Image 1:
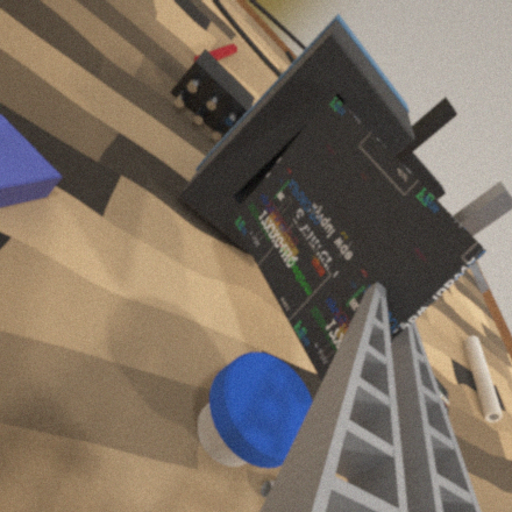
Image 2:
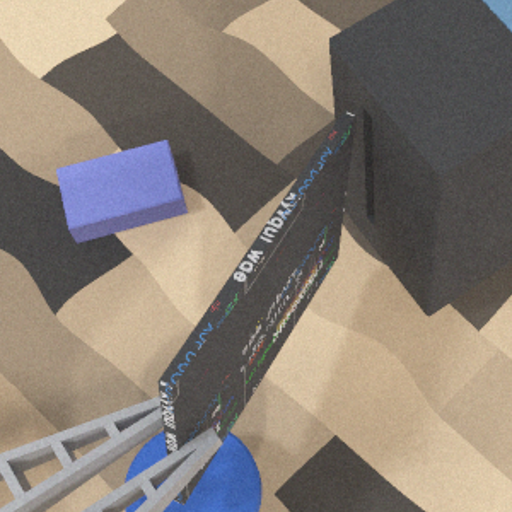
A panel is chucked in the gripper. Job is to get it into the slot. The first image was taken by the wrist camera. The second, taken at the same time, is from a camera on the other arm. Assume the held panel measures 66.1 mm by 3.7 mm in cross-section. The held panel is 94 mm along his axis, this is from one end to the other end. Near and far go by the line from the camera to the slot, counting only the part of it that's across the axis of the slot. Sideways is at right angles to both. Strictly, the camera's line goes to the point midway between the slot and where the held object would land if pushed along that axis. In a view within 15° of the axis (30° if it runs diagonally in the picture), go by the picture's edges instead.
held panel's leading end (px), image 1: (282, 161)
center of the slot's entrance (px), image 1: (285, 152)
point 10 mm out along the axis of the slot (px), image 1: (282, 161)
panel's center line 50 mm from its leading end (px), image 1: (337, 236)
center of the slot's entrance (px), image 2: (369, 172)
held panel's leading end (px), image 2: (341, 189)
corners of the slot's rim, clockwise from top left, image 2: (362, 106), (372, 117), (374, 227), (366, 217)
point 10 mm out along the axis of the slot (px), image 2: (341, 189)
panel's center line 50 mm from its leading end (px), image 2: (259, 315)
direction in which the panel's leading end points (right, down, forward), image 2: [0.42, -0.71, 0.56]
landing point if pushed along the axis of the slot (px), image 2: (369, 171)
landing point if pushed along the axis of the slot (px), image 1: (285, 152)

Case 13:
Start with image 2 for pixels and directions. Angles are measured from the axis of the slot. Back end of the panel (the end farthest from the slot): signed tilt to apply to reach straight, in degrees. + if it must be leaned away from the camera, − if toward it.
25°

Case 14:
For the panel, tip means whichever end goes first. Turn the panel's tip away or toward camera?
toward

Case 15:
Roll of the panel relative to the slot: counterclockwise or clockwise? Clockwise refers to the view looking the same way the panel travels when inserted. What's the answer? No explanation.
counterclockwise

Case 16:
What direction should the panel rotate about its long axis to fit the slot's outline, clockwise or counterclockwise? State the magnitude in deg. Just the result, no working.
clockwise, 2 degrees

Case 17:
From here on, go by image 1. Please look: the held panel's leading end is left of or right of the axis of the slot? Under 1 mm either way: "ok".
ok

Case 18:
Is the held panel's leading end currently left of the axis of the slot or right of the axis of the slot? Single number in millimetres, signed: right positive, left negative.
0
